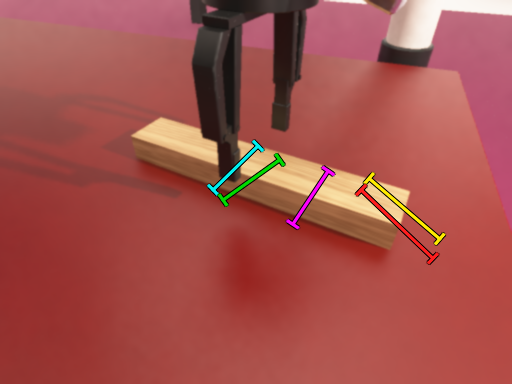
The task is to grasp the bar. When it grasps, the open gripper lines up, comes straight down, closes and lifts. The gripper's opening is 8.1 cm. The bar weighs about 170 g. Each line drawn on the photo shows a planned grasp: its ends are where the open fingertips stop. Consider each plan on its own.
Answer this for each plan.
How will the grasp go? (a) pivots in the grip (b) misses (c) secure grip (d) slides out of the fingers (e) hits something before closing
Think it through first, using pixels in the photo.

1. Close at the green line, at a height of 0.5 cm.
Open fingertips: (223, 200) and (279, 159)
Way in: clear.
The fingers overlap it by 2.0 cm from their tips.
Width at the pads: 4.7 cm
Once gripped, the pads press on it about 10° from head-on.
Weight: about 170 g
Center of mass: (255, 172), 0.2 cm horizontally from the middle of where it's gripped
The pads can hold that.
Answer: c

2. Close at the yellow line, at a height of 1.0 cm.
Open fingertips: (369, 178) and (439, 238)
Way in: clear.
The fingers overlap it by 1.6 cm from their tips.
They meet a corner or a slope.
That's too steep for friction to hold.
Answer: d

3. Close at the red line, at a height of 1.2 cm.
Open fingertips: (361, 190) and (432, 258)
Way in: a finger hits the bar at (351, 175).
Answer: e
